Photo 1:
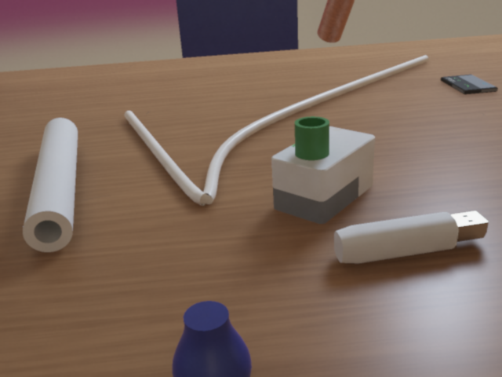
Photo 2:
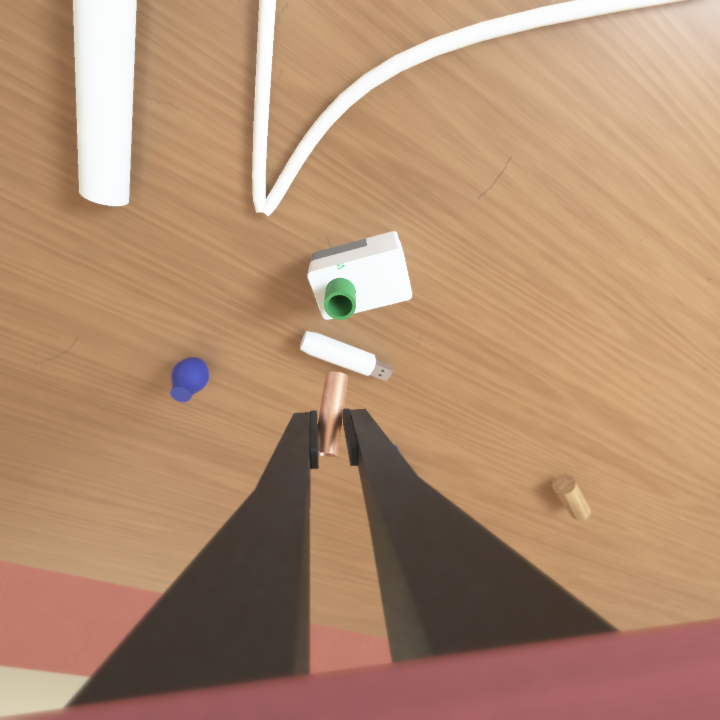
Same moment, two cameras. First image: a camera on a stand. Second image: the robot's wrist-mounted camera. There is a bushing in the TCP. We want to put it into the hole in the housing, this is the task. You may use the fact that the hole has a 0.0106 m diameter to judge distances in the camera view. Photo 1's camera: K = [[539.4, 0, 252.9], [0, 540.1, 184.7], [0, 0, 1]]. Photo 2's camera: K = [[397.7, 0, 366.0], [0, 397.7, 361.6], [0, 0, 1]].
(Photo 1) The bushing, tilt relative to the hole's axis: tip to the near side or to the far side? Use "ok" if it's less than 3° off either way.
far side
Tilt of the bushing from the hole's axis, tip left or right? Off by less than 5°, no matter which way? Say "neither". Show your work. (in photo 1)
Tip at (329, 34)
10 mm back along its center line: (337, 11)
If it were straight, that would be at (329, 4)
The difference has a component of 7.7 px right
At about 3.0 px/mm, that's 7.7 / 3.0 = 2.6 mm
Its rear end leans asin(2.6 / 10) = 15° that way, so its tip points left
=> left
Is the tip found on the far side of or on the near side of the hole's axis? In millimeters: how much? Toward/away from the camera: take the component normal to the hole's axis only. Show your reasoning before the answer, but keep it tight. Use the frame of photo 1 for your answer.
Photo 1: tip at (329, 34), hole at (311, 122)
Photo 2: tip at (336, 375), hole at (340, 306)
Let g be the gap along the axis, d the offset away from photo 1's camera, and s the offset to the right in photo 1
s ≈ 6.3 mm
In photo 1 it looks 30.2 mm out along the axis: 0.94 g + 0.33 d - 0.01 s = 30.2
In photo 2 it looks 25.7 mm out along the axis: 0.48 g - 0.68 d + 0.55 s = 25.7
Solving: g = 35.0 mm, d = -8.0 mm
=> near side, 8.0 mm
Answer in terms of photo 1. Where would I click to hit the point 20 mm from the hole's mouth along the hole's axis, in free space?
(311, 71)
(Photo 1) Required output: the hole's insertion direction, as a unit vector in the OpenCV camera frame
[0.05, 0.90, 0.44]
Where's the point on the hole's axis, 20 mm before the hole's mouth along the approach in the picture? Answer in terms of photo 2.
(338, 331)
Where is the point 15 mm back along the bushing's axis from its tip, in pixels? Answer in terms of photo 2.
(331, 414)
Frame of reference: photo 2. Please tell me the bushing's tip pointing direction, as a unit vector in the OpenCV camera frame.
[0.11, -0.92, 0.37]
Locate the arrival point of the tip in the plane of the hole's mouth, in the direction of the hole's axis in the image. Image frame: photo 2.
(338, 326)
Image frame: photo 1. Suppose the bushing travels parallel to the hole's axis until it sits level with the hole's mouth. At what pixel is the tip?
(328, 129)
